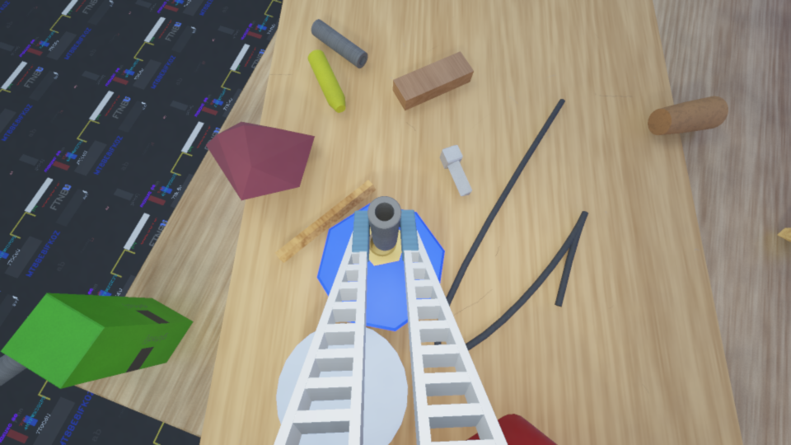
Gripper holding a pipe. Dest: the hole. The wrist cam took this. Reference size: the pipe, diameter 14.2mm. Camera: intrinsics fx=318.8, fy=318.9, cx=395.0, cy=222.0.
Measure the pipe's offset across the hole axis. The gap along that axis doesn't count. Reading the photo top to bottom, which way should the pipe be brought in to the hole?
Toward the top

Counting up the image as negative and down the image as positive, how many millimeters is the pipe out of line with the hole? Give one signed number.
+2.8 mm

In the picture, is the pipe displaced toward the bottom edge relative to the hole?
Yes

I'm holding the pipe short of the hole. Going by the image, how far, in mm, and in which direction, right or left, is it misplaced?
1.9 mm, right

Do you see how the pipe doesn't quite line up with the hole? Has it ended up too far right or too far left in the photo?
It's ended up too far right.
